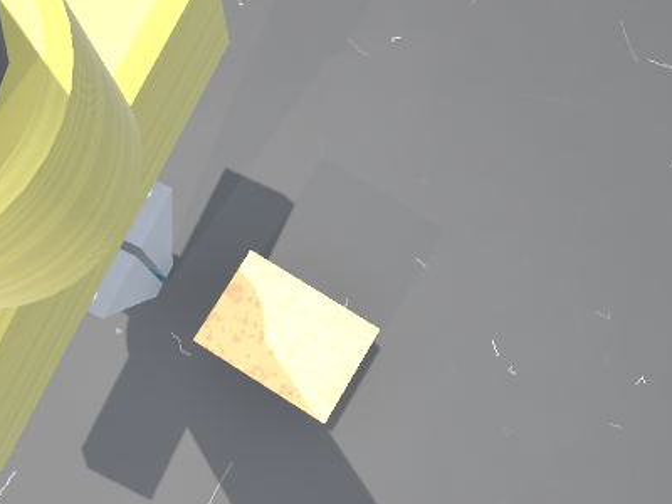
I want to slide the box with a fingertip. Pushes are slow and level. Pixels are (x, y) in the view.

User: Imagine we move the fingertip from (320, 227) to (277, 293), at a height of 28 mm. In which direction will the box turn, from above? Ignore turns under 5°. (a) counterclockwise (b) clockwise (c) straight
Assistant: a
